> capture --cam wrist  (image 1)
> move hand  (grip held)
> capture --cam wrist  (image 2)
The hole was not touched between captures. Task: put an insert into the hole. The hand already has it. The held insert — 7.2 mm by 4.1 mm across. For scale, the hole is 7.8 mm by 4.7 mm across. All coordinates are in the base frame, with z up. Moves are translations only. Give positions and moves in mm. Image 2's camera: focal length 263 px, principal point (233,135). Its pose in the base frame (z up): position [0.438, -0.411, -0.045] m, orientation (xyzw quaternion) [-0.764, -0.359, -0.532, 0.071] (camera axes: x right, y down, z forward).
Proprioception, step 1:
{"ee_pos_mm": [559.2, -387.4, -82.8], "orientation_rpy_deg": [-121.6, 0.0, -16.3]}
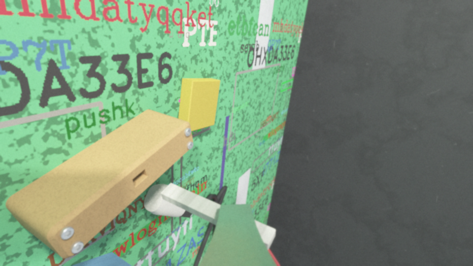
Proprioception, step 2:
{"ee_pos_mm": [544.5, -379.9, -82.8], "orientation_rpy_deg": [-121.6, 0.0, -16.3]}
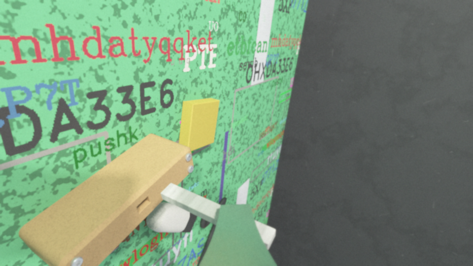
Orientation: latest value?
[-121.6, 0.0, -16.3]
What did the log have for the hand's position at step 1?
[559.2, -387.4, -82.8]
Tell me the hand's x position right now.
544.5 mm
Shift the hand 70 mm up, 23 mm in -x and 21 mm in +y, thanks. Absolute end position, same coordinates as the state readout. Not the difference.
[521.5, -358.9, -12.8]
